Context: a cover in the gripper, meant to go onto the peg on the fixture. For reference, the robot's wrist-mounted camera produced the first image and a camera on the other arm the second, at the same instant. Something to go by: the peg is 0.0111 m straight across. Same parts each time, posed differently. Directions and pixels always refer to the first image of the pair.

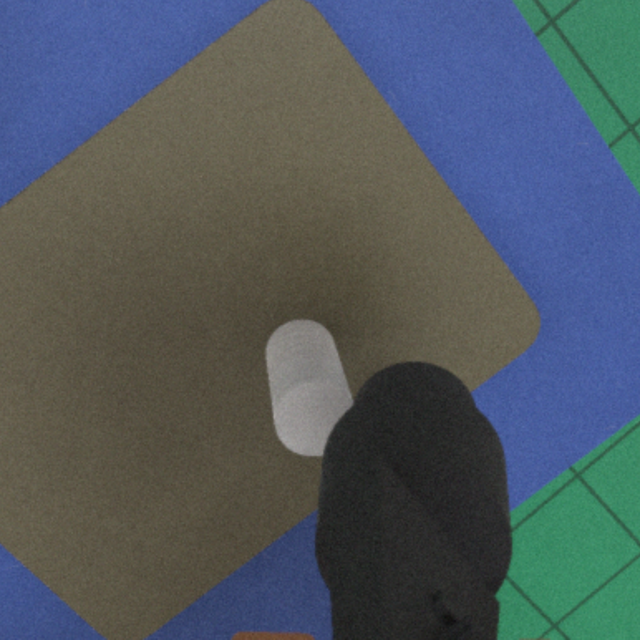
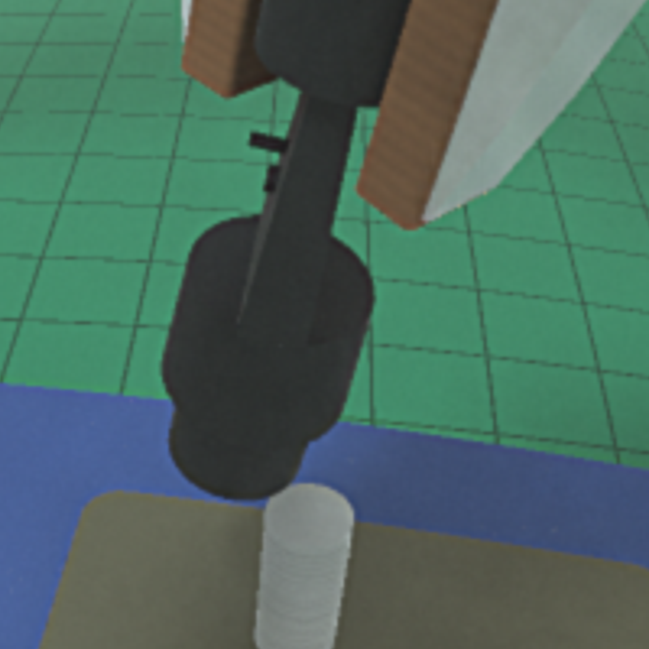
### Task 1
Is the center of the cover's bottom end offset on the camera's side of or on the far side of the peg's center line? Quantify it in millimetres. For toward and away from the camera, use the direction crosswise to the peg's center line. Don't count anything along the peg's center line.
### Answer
far side, 3.8 mm
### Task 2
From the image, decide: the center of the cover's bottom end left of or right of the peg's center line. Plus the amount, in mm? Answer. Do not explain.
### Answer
right, 12.7 mm
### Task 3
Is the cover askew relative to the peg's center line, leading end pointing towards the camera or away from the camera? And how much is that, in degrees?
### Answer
away, 3°
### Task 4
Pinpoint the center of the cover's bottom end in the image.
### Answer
[414, 419]
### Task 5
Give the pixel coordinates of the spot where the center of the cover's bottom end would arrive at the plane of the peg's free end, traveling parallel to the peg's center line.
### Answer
[410, 412]
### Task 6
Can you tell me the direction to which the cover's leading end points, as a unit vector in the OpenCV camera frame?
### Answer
[0.02, -0.27, 0.96]

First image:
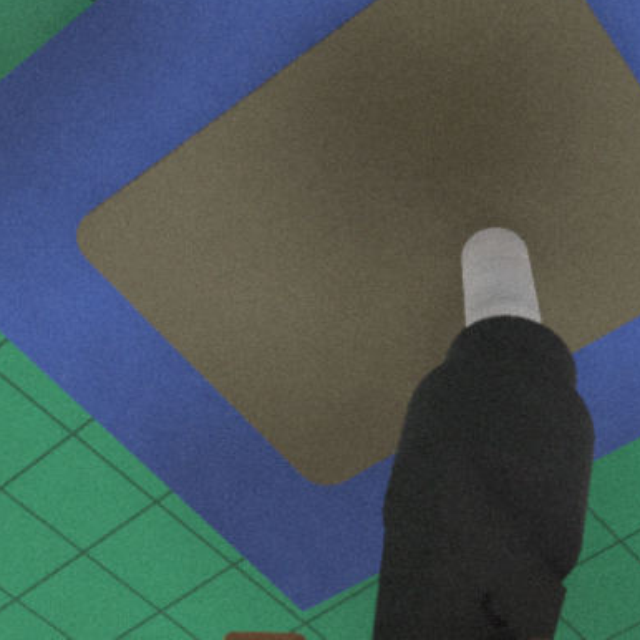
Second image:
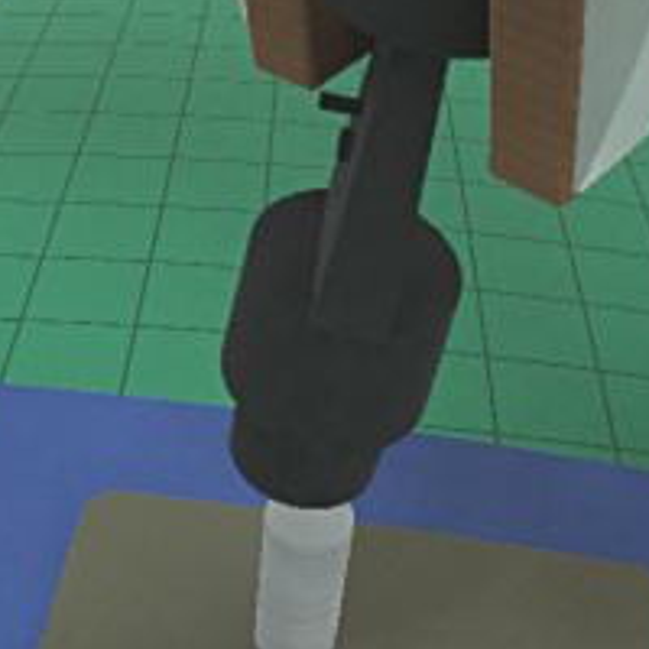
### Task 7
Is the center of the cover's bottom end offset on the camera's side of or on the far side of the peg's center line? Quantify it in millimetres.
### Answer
camera's side, 3.3 mm
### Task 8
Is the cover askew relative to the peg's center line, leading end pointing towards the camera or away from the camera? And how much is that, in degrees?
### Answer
away, 4°
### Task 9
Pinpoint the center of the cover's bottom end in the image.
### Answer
[510, 371]
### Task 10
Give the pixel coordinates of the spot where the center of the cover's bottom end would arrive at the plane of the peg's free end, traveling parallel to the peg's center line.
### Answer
[503, 317]
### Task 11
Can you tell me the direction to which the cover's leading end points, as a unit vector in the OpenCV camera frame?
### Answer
[0.21, -0.42, 0.89]

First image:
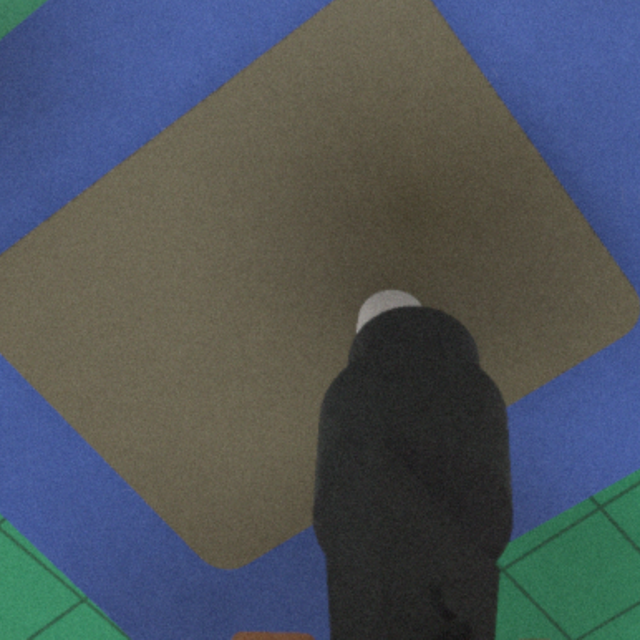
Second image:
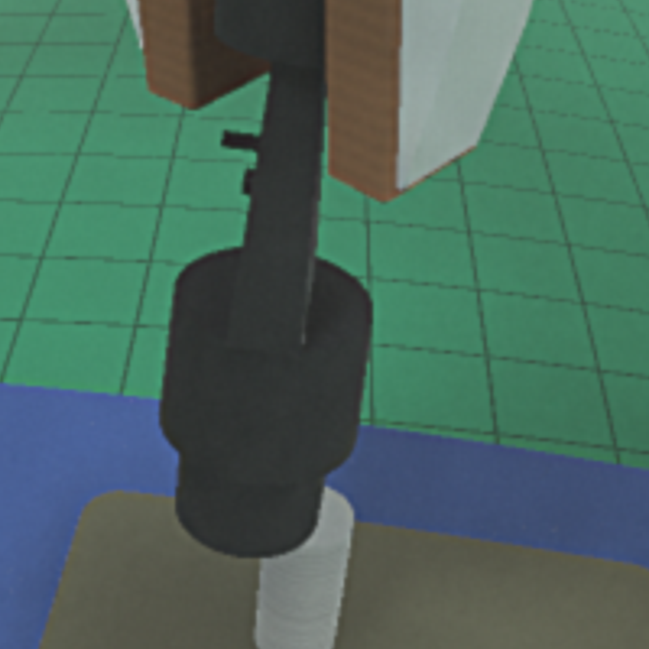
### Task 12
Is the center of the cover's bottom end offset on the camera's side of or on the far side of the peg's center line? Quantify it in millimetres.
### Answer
camera's side, 8.0 mm
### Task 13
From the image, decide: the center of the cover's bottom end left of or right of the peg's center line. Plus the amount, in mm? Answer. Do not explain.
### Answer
right, 3.3 mm
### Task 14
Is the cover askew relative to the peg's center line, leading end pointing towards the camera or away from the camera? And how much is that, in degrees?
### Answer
towards, 5°
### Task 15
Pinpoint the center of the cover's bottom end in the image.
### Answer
[413, 361]
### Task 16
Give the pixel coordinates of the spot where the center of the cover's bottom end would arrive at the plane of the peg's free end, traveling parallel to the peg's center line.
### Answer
[413, 348]
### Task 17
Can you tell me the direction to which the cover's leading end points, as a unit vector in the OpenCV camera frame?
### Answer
[0.02, -0.44, 0.90]

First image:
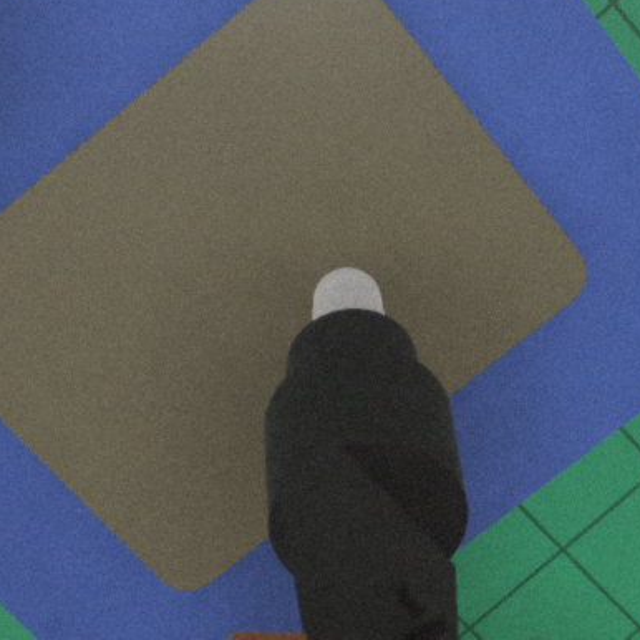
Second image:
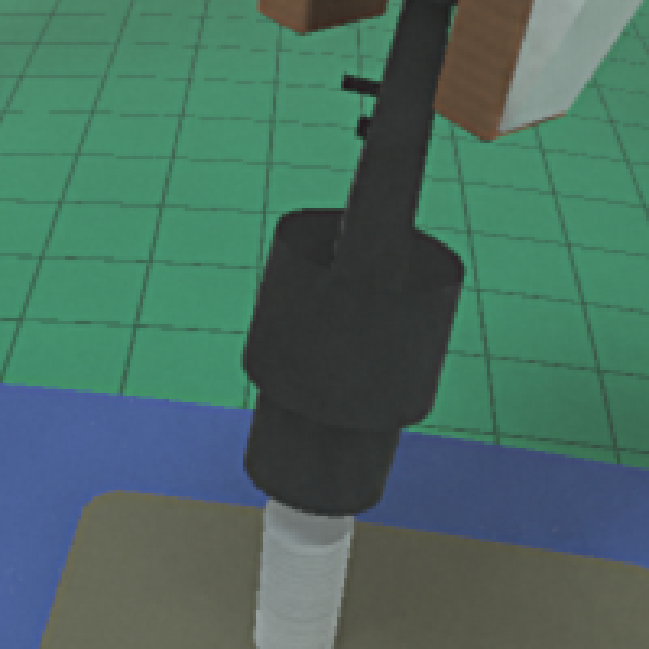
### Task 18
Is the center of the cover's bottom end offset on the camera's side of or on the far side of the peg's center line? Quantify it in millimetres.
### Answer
camera's side, 0.2 mm
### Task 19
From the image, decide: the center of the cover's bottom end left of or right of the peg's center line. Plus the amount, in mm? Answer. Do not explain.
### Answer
0.0 mm
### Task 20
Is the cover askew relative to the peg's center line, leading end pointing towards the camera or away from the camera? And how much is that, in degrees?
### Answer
towards, 13°
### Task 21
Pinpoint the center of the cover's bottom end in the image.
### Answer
[352, 364]
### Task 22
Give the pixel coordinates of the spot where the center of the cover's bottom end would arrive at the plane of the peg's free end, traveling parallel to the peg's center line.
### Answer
[350, 347]
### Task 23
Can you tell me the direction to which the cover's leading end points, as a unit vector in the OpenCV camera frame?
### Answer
[-0.10, -0.43, 0.90]

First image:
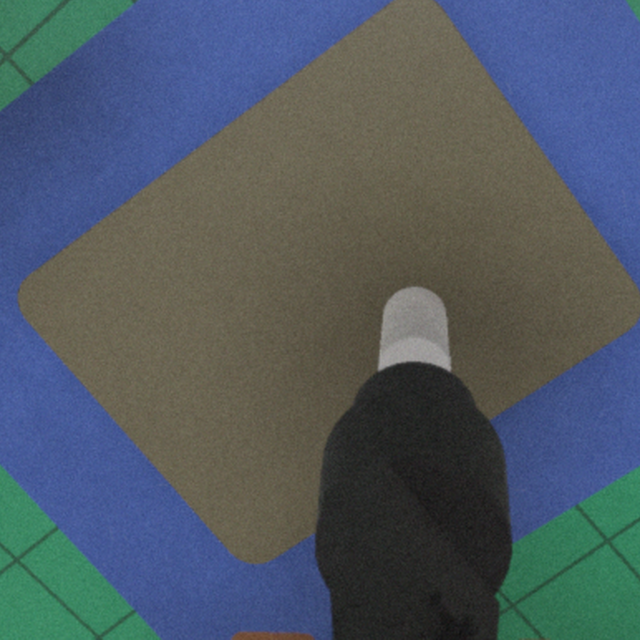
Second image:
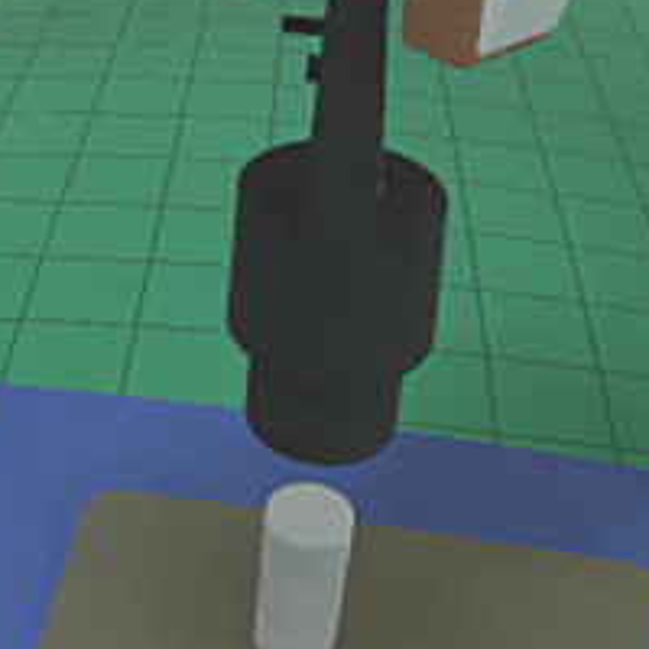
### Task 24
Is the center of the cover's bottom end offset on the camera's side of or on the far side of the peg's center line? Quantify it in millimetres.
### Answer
0.0 mm
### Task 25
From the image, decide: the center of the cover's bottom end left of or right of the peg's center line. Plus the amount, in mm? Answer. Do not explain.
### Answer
0.0 mm
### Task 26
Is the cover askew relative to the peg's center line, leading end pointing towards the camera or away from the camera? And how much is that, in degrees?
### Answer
0°
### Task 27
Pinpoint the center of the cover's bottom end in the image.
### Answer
[414, 419]
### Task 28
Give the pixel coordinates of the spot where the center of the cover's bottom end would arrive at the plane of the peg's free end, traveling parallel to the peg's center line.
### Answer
[414, 372]
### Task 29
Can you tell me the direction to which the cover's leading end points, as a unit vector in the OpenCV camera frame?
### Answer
[0.02, -0.27, 0.96]

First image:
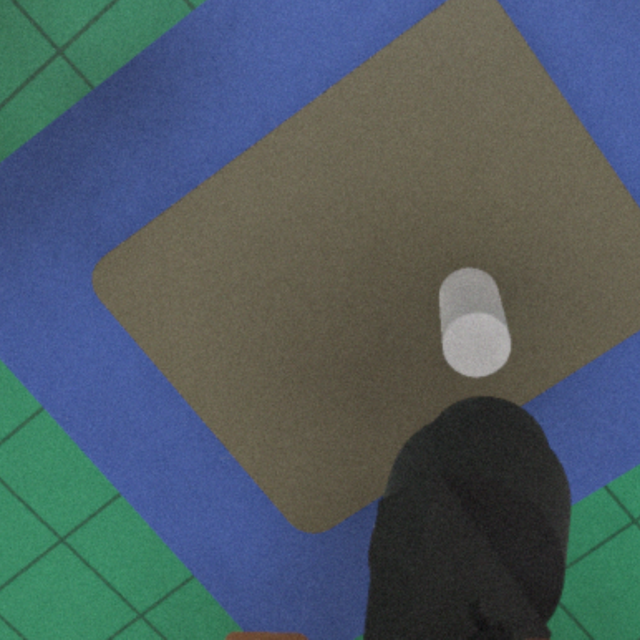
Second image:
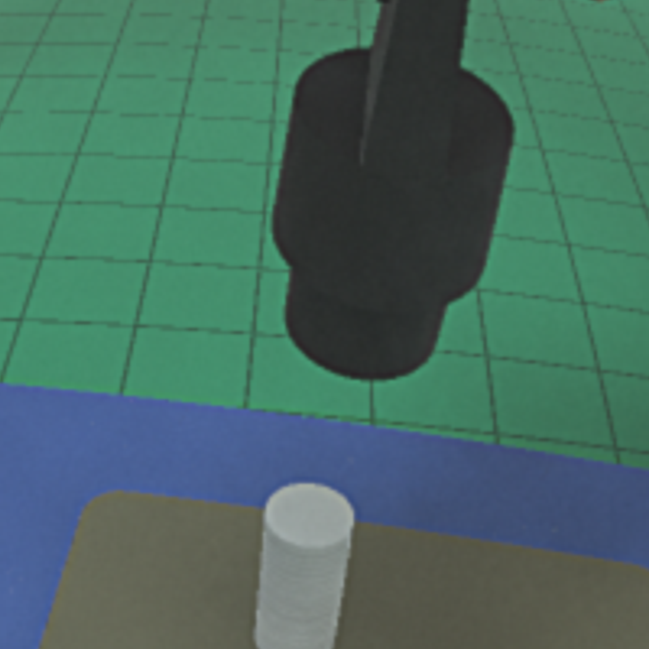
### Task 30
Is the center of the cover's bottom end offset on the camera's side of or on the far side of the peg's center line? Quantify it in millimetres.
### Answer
far side, 5.4 mm
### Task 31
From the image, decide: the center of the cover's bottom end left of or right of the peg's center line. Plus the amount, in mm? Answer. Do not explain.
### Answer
left, 1.0 mm
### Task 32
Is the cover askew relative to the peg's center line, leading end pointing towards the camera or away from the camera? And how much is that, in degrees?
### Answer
away, 7°
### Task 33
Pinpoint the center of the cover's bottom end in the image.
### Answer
[486, 456]
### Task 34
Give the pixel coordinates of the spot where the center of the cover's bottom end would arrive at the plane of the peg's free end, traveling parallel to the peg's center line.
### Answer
[475, 376]
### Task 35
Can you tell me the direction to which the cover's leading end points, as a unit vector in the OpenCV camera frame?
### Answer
[0.17, -0.17, 0.97]
